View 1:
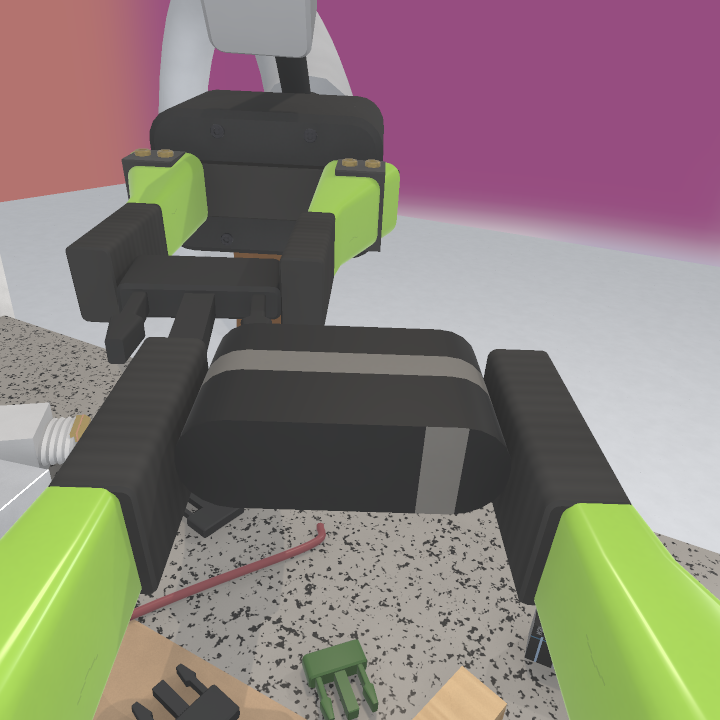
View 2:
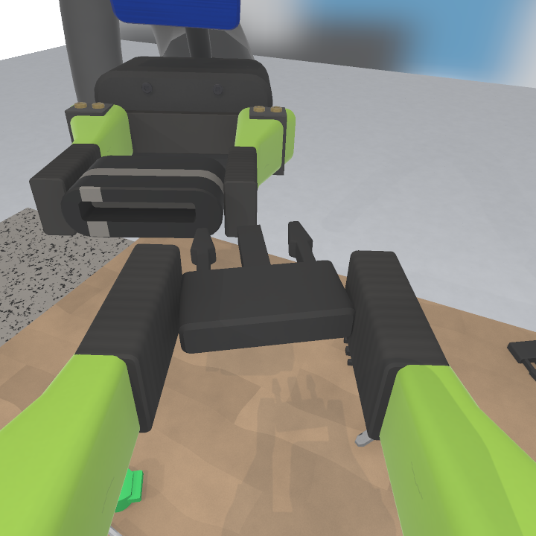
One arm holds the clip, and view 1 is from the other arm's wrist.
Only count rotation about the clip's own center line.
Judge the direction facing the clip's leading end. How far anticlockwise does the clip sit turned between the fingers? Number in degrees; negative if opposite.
-2
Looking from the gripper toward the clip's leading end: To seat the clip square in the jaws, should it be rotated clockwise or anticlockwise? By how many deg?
2° clockwise
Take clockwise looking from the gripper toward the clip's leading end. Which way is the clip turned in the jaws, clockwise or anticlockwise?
anticlockwise
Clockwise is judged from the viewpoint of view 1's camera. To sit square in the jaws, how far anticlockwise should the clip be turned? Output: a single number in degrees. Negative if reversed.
2
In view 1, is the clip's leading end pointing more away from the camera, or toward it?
toward
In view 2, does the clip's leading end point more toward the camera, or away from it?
away
